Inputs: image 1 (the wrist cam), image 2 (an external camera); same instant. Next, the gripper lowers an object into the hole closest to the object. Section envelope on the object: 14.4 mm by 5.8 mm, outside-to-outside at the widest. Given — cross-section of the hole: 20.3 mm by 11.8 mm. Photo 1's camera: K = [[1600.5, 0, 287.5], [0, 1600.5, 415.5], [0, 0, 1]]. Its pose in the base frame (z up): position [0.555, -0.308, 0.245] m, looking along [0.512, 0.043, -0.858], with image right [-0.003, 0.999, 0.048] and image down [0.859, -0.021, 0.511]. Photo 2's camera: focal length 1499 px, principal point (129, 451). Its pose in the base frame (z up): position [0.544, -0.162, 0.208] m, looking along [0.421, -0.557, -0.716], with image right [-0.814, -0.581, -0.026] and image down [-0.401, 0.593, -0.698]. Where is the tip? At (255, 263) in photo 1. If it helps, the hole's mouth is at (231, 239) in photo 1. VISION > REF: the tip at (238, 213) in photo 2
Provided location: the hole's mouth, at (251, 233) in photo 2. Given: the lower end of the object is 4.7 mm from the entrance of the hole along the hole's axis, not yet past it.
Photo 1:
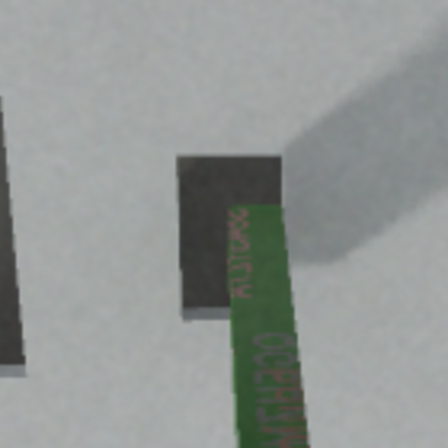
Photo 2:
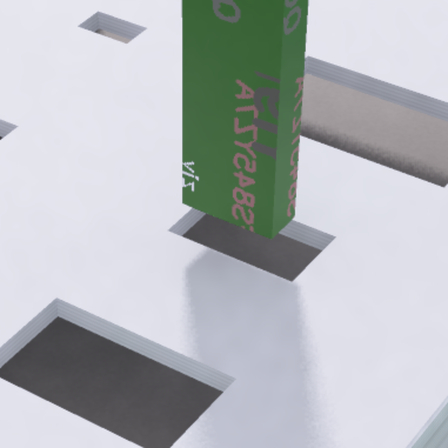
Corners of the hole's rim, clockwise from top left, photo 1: (176, 155), (283, 154), (283, 319), (181, 320)
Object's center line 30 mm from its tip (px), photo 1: (265, 399)
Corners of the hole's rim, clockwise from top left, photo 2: (167, 230), (213, 188), (336, 236), (292, 281)
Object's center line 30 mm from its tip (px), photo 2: (244, 14)
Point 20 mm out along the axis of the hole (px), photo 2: (256, 109)
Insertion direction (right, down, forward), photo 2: [0.03, 0.70, 0.72]
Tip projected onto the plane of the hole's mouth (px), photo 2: (237, 241)
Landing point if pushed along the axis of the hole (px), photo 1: (254, 245)
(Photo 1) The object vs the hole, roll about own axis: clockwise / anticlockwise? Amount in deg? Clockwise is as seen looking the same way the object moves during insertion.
0°
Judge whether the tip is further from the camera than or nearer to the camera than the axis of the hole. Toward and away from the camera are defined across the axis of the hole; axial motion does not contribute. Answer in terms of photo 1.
Further
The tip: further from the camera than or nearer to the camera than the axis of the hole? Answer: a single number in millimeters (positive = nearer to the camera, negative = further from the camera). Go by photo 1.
-1
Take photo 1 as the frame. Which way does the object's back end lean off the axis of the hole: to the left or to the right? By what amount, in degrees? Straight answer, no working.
0°
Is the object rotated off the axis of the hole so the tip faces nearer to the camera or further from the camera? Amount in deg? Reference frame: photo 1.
0°
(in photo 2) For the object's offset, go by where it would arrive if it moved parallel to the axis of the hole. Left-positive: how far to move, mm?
-2 mm
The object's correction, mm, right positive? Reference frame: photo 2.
2 mm
